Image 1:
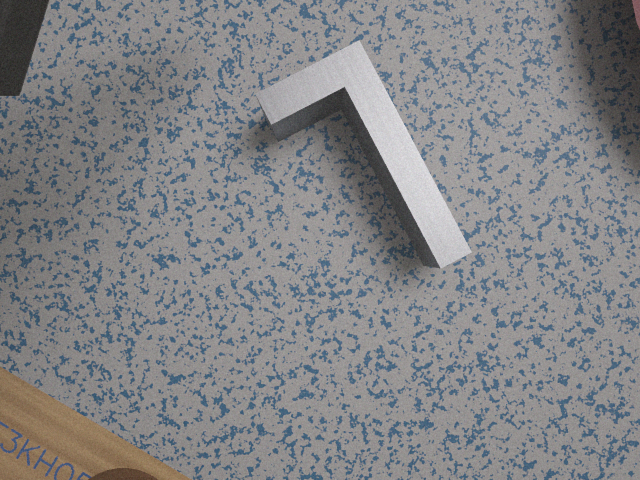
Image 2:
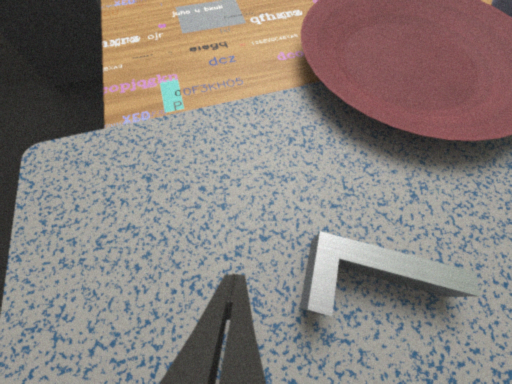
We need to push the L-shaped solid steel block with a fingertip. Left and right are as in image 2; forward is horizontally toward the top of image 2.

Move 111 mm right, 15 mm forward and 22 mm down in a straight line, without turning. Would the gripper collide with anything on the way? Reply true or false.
true
